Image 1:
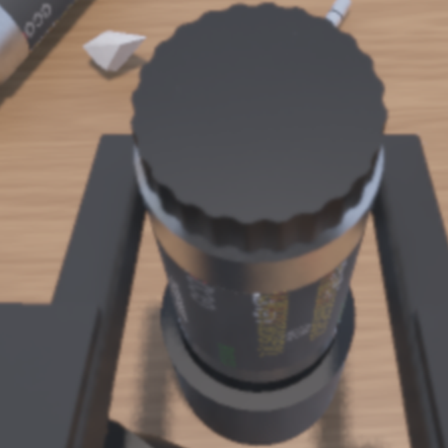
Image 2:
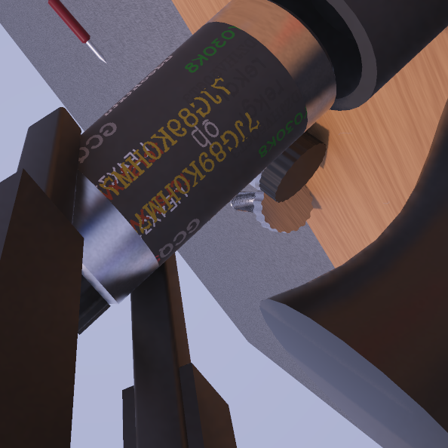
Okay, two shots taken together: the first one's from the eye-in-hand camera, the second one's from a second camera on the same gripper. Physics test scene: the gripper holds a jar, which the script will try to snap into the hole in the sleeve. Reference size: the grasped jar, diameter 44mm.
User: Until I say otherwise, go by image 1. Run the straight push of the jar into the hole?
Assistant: Yes. It's lined up and straight, so slide it straight in.
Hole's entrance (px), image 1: (257, 312)
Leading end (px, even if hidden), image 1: (259, 303)
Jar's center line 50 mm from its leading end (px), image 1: (258, 230)
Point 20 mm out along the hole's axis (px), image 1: (257, 288)
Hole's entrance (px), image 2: (297, 40)
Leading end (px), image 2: (280, 54)
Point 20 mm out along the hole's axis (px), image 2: (250, 83)
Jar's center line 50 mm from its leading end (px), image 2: (159, 164)
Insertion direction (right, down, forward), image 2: [0.74, -0.67, 0.06]
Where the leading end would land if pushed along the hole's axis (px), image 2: (296, 39)
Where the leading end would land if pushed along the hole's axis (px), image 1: (259, 311)

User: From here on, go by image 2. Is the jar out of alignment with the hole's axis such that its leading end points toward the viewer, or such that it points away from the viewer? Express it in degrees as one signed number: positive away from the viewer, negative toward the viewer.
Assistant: 0.0
